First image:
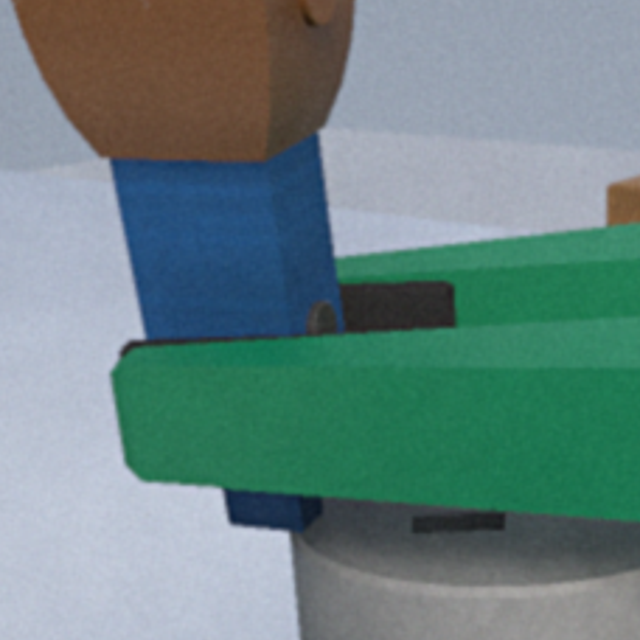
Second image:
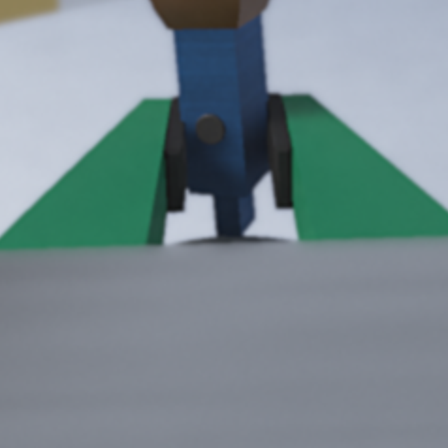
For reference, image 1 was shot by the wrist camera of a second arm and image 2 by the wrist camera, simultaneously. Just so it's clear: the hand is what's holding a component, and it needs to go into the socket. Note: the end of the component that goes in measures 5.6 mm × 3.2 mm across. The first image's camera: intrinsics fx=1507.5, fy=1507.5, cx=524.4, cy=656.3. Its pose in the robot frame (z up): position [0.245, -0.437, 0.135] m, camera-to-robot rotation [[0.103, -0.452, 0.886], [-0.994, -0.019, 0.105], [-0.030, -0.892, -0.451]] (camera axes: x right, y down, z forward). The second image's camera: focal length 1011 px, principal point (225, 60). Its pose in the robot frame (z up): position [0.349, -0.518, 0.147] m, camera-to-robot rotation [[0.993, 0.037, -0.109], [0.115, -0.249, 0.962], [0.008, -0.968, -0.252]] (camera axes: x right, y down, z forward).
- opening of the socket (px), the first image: (458, 521)
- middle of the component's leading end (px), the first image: (276, 519)
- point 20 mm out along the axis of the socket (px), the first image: (443, 214)
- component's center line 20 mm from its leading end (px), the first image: (228, 223)
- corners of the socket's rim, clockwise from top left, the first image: (413, 513), (505, 510), (505, 529), (410, 532)
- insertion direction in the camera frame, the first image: [0.03, 0.91, 0.41]
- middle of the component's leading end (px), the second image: (236, 227)
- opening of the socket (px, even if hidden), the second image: (232, 278)
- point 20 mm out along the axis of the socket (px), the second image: (242, 96)
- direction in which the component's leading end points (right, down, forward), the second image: [0.08, 0.97, 0.22]
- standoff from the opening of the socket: 0.3 mm
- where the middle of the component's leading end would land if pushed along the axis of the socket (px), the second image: (236, 230)
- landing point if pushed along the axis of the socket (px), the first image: (277, 524)
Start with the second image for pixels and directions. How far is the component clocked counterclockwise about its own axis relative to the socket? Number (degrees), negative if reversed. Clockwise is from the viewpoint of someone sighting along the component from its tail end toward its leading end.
-20
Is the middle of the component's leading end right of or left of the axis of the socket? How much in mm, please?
0.2 mm right
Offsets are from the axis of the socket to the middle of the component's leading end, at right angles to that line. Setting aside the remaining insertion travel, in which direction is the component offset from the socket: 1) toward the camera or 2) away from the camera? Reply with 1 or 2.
2
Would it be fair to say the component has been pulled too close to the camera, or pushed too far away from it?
pushed
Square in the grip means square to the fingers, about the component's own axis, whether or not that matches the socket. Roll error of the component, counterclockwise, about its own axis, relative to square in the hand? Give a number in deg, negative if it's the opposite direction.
-20
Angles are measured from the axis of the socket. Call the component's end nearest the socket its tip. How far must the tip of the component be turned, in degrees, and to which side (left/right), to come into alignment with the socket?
8 degrees, left
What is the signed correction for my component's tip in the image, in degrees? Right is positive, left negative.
-8°
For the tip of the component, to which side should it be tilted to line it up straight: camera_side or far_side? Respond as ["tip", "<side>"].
["tip", "far_side"]
